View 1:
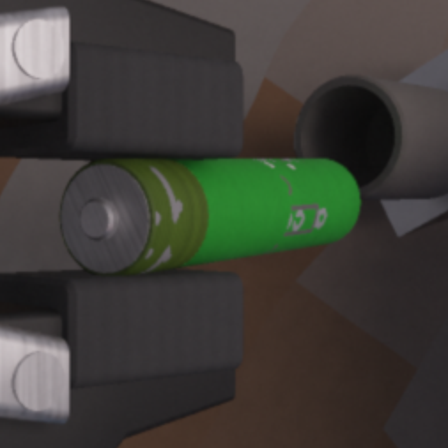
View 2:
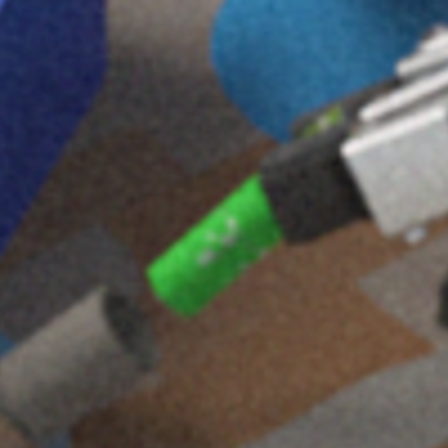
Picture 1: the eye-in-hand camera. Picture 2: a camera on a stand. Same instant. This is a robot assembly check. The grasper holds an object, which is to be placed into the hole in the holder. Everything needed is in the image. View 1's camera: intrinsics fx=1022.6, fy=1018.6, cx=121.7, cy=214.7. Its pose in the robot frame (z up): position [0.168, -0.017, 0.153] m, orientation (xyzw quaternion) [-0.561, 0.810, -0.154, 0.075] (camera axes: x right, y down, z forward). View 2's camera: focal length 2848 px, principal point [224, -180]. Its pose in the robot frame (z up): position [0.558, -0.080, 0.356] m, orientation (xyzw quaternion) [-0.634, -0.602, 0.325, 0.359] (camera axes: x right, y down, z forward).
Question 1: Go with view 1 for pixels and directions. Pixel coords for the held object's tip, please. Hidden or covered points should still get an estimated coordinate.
[320, 201]
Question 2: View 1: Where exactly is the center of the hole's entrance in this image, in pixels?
[346, 137]
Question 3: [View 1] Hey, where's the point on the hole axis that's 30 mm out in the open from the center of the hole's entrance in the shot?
[202, 127]
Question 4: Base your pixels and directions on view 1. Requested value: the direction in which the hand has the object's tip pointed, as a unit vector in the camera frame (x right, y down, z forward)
[0.58, -0.05, 0.81]
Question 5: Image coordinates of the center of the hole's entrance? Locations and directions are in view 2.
[130, 326]
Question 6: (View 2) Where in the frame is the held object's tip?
[171, 292]
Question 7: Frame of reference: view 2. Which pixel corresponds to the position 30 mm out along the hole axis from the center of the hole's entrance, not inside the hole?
[269, 230]
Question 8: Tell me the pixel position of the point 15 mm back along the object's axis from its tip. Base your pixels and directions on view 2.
[234, 237]
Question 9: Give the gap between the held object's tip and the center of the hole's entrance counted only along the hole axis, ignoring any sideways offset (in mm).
6
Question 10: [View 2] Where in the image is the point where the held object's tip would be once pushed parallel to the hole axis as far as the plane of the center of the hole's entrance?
[144, 311]
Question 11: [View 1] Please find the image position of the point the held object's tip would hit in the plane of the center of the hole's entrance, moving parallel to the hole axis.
[345, 201]
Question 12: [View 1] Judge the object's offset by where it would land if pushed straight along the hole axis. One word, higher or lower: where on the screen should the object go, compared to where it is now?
higher
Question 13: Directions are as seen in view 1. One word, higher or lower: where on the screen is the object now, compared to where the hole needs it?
lower
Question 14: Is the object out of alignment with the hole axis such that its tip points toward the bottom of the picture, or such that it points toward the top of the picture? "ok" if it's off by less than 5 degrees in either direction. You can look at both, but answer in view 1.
ok
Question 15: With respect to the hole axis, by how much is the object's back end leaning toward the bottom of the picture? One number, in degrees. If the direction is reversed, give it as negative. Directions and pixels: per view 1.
+1
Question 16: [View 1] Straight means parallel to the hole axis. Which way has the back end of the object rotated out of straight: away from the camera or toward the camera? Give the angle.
Toward the camera, 6°
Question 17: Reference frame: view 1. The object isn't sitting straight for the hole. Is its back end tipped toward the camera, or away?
Toward
